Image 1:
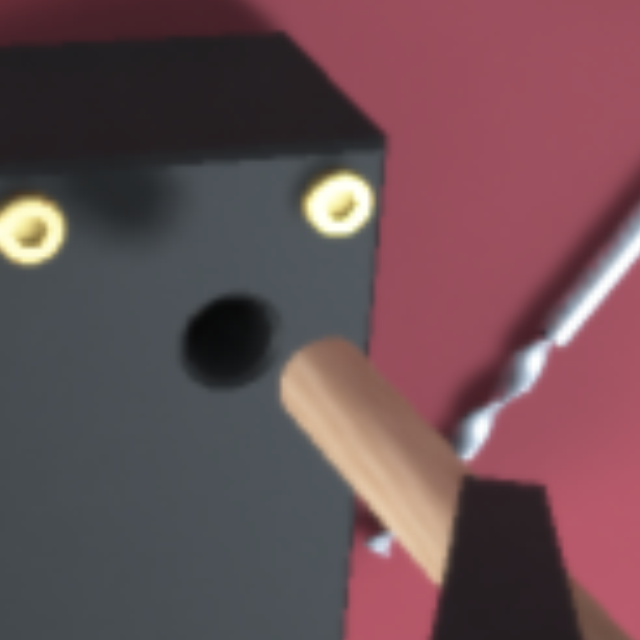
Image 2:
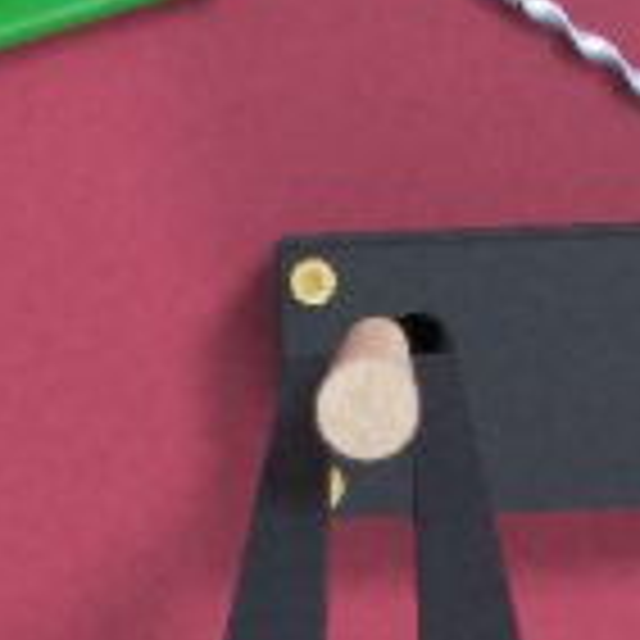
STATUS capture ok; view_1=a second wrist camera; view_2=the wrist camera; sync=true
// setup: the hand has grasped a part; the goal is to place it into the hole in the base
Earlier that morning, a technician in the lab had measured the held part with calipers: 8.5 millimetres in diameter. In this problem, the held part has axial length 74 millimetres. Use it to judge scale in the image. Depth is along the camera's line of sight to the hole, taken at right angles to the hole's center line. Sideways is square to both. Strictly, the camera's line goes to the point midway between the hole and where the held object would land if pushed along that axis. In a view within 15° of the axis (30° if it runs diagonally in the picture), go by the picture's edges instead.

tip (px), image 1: [323, 380]
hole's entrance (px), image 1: [231, 341]
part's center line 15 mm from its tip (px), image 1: [395, 459]
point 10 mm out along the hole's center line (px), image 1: [265, 389]
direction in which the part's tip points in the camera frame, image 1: [-0.46, -0.53, 0.71]
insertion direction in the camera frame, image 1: [-0.41, -0.55, 0.73]
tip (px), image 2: [375, 349]
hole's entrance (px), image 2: [415, 345]
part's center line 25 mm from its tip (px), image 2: [373, 364]
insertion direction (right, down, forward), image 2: [0.00, -0.16, 0.99]
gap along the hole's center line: 19.2 mm
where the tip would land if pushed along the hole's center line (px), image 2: [375, 333]
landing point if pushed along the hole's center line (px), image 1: [253, 286]
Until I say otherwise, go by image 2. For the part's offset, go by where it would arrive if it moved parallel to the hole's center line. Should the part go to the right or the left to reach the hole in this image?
The right
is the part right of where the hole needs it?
no
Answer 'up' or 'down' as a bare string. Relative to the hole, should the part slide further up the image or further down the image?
down
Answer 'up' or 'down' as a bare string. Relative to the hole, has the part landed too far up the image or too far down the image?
up
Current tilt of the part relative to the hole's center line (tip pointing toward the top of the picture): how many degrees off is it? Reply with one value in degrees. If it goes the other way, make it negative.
-3
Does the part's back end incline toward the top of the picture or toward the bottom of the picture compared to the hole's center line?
up
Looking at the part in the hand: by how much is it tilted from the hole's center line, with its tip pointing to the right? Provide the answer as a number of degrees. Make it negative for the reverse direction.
1
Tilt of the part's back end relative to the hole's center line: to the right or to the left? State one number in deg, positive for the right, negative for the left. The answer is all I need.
-1
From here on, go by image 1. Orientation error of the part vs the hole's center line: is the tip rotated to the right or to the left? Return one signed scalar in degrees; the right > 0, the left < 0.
-3
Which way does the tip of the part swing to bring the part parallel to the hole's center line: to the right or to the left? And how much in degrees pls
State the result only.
3 deg right
